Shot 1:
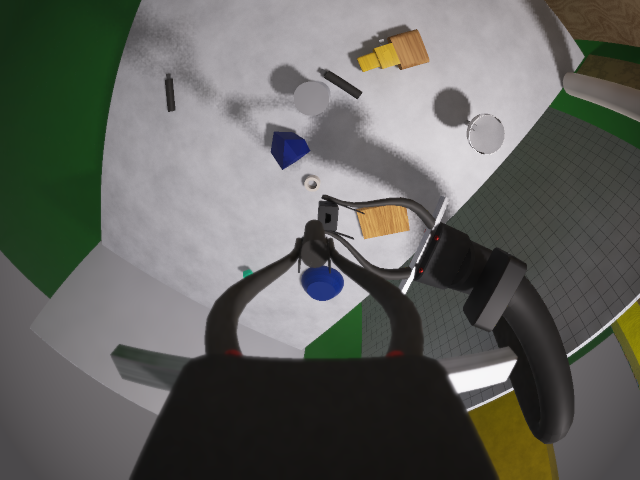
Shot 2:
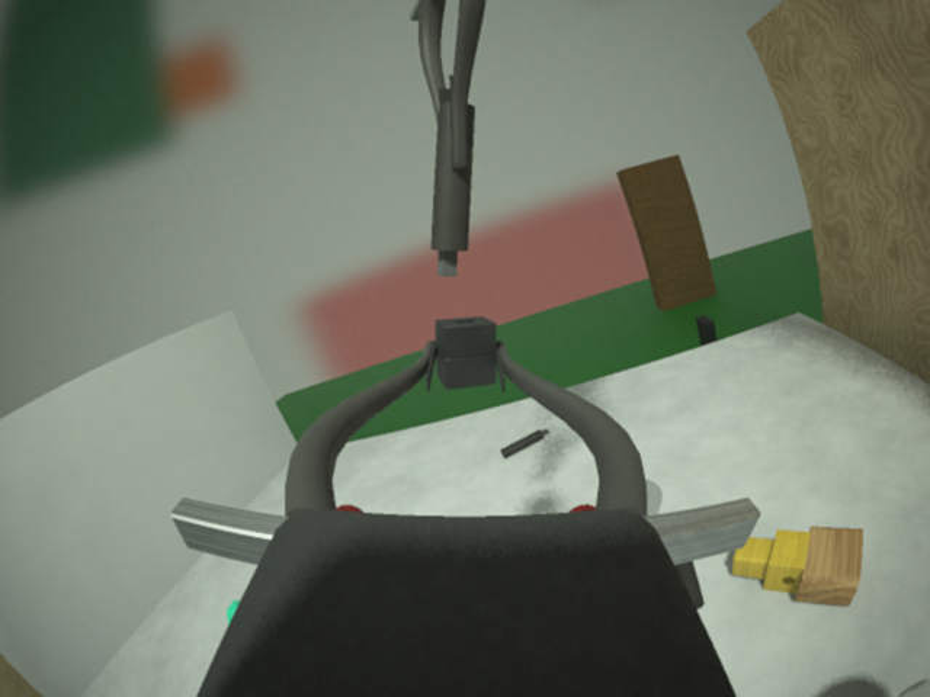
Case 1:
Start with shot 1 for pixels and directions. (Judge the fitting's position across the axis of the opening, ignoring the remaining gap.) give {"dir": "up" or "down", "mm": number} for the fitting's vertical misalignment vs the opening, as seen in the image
{"dir": "down", "mm": 2.5}
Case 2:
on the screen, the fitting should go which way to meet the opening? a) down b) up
b
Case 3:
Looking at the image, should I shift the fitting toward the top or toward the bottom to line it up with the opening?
Shift it toward the top of the image.
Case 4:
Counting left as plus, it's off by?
11.1 mm
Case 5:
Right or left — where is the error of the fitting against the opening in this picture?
Left
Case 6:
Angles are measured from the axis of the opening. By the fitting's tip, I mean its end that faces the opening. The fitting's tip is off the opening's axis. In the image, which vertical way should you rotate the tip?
Up
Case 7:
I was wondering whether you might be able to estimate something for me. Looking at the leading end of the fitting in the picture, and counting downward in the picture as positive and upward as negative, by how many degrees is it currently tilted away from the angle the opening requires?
+4°
